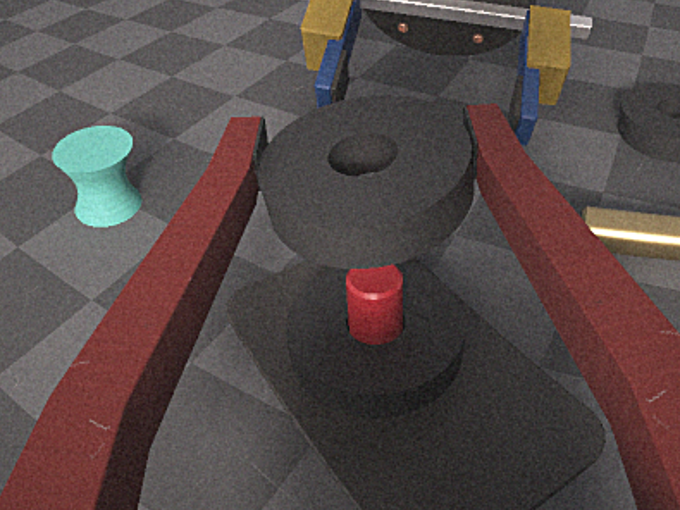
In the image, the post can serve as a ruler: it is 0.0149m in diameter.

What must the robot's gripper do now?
Swing the held collar's top 7° right and 2° away from the camera, pivoting on its lower end. Move the held collar 3.9 mm towards the camera. Then guide it straight on.
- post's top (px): (374, 276)
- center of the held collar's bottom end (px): (370, 193)
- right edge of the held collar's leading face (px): (473, 179)
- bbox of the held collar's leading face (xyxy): [270, 133, 474, 269]
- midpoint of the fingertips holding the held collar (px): (364, 130)
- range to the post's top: 17.0 cm
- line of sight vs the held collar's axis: 50°
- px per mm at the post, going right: 3.9
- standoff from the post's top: 24.8 mm
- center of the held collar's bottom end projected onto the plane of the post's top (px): (373, 265)
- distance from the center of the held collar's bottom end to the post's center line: 3.9 mm
